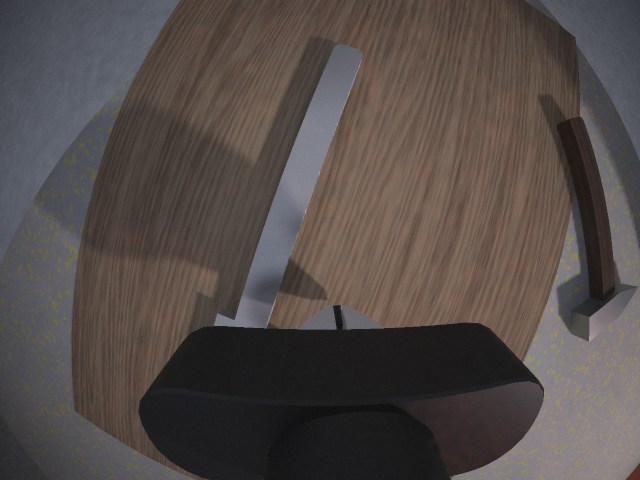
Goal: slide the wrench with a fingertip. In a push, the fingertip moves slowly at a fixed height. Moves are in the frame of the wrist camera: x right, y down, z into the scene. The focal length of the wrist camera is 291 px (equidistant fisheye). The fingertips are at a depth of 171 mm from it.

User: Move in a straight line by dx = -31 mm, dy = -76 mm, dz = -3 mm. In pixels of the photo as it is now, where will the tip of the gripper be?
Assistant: (283, 181)

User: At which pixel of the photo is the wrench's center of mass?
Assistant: (281, 230)

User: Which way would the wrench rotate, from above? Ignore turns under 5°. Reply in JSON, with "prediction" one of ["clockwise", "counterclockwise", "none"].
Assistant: {"prediction": "counterclockwise"}
